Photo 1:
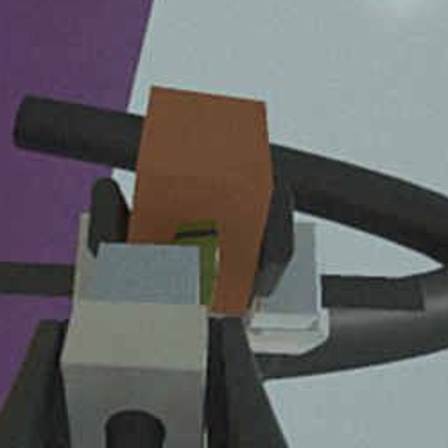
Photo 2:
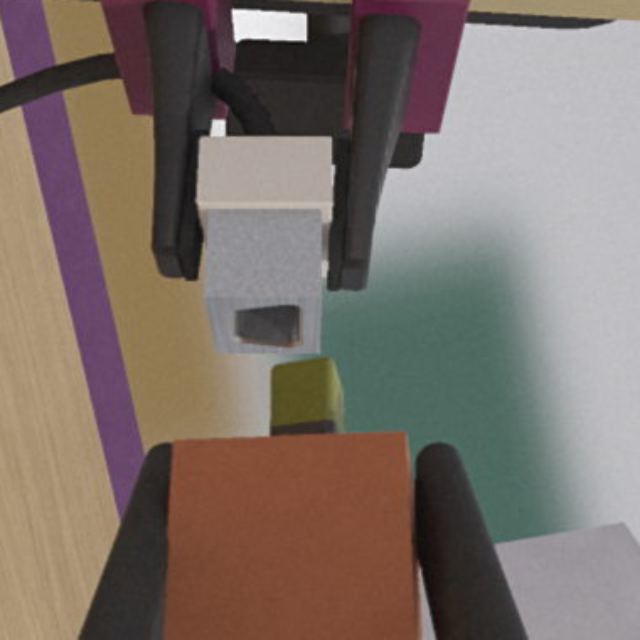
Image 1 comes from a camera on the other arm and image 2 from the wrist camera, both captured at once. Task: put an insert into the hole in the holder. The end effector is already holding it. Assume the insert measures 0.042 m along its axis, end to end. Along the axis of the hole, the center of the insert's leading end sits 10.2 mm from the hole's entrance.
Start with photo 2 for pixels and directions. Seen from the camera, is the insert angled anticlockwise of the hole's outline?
Yes

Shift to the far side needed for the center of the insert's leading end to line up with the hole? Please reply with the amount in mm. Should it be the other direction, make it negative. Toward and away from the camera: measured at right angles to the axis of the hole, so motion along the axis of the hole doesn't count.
9.2

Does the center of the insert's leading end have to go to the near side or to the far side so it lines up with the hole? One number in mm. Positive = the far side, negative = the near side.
9.2
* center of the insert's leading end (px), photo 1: (190, 293)
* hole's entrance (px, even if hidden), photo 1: (151, 296)
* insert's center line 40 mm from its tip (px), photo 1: (197, 160)
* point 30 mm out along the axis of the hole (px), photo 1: (164, 181)
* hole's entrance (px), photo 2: (265, 327)
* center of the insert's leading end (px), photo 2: (307, 375)
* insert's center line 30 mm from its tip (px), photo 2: (307, 629)
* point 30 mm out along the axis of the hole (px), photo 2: (261, 549)
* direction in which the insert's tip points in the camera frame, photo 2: [0.00, -0.89, 0.45]
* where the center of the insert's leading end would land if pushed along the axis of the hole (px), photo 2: (307, 301)
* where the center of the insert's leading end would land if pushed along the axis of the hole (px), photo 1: (187, 339)
